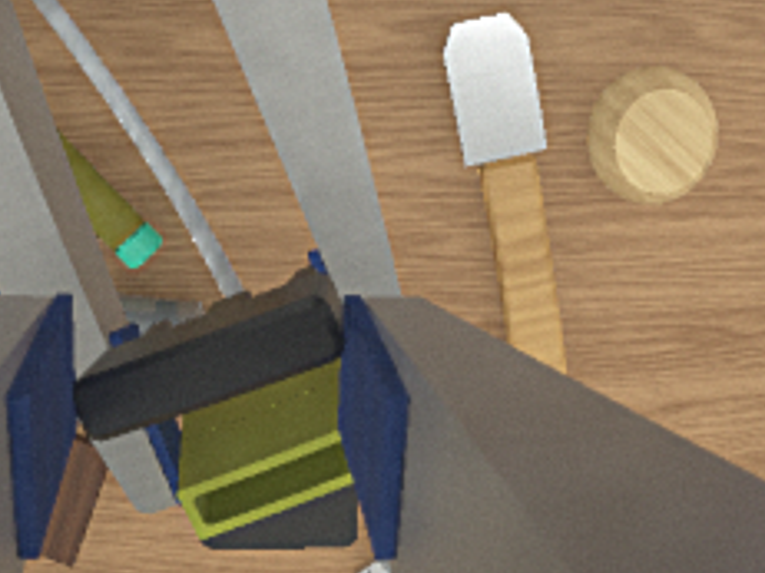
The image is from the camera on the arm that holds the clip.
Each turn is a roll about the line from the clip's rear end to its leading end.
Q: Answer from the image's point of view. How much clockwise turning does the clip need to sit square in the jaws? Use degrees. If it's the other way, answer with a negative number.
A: +22
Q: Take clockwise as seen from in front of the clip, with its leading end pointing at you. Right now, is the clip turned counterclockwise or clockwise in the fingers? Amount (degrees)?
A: Clockwise, 22°
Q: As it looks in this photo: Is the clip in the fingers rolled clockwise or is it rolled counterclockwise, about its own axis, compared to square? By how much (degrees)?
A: Counterclockwise, 22°
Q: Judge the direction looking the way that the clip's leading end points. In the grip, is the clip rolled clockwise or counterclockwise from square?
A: Counterclockwise
